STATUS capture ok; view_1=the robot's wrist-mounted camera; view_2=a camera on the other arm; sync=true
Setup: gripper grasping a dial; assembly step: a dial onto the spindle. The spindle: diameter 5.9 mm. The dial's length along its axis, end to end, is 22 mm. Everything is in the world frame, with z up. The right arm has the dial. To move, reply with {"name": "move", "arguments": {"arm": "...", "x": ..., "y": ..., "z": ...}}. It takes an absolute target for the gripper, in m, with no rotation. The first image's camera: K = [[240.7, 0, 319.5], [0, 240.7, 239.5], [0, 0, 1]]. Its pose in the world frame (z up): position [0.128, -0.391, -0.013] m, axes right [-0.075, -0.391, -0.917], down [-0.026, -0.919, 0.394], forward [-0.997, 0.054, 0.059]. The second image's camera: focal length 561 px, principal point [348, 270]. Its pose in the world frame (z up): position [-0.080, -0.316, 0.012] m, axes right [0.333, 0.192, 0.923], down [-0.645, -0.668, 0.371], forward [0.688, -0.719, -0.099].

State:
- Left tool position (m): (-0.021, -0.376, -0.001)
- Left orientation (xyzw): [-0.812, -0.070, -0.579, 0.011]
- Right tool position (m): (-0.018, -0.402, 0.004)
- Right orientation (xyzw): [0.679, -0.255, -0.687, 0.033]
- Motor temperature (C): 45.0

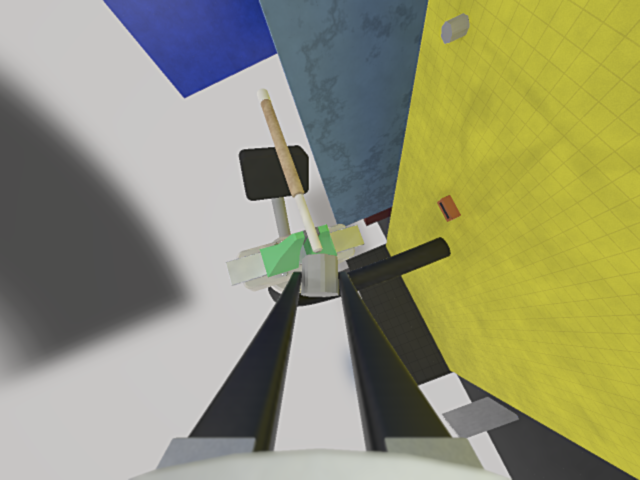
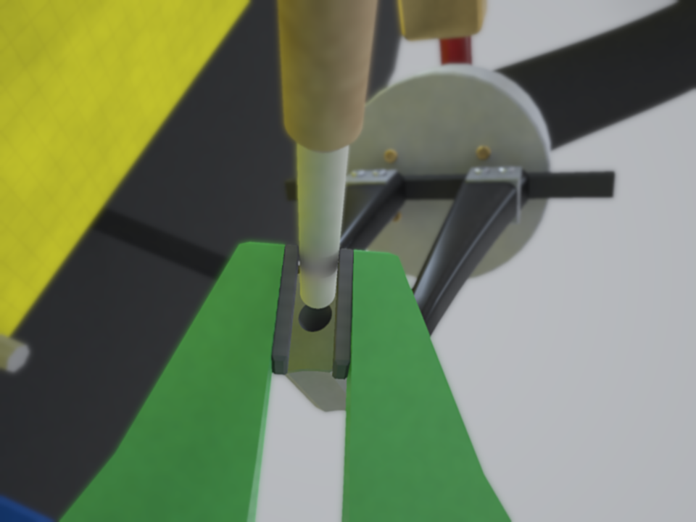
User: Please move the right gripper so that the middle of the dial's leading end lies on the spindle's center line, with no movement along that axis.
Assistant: {"name": "move", "arguments": {"arm": "right", "x": -0.016, "y": -0.401, "z": 0.004}}
